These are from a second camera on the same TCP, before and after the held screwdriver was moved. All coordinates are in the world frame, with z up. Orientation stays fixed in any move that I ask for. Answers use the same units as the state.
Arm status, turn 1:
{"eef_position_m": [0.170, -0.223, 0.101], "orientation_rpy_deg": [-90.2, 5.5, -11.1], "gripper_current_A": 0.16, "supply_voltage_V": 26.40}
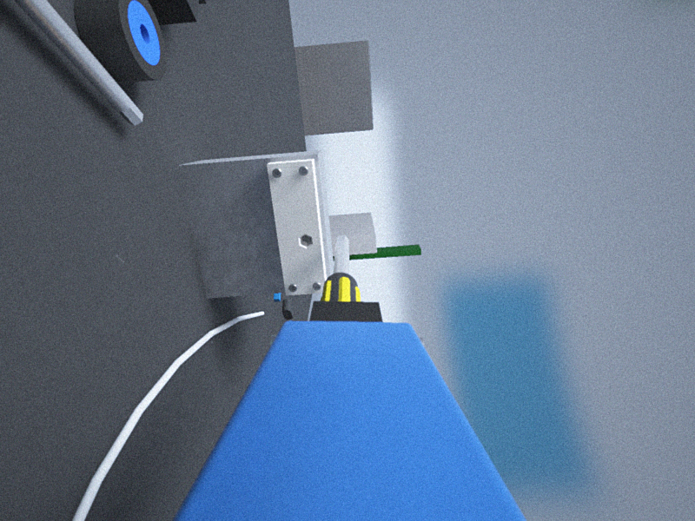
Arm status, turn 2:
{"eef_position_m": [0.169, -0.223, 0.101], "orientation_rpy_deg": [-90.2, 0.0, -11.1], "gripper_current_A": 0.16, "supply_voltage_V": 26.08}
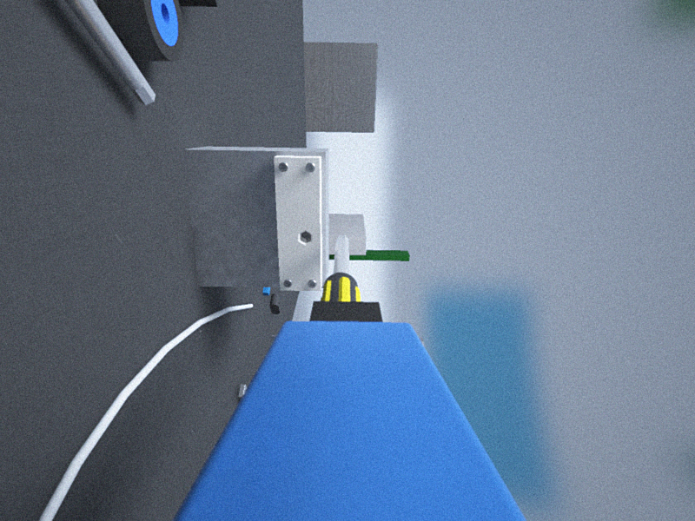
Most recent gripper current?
0.16 A

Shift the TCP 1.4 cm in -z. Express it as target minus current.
[0.000, 0.000, -0.014]
